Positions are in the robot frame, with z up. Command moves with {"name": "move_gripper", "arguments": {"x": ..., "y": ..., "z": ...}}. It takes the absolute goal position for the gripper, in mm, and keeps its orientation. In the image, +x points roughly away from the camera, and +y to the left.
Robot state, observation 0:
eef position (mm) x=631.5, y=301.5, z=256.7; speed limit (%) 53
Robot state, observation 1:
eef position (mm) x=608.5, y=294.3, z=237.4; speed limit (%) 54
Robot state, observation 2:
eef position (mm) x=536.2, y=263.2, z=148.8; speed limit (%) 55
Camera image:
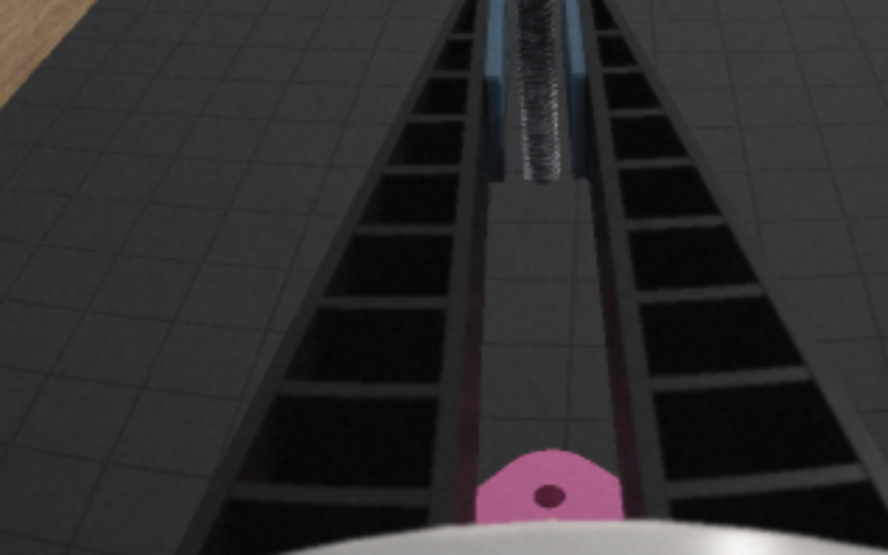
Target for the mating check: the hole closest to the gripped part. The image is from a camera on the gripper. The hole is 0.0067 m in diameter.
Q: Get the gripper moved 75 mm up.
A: {"name": "move_gripper", "arguments": {"x": 536.2, "y": 263.2, "z": 223.8}}
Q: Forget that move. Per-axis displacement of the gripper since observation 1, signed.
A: x=-72.3, y=-31.1, z=-88.6
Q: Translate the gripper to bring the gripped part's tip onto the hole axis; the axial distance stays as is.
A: {"name": "move_gripper", "arguments": {"x": 537.8, "y": 263.6, "z": 148.8}}
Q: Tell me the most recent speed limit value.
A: 55%
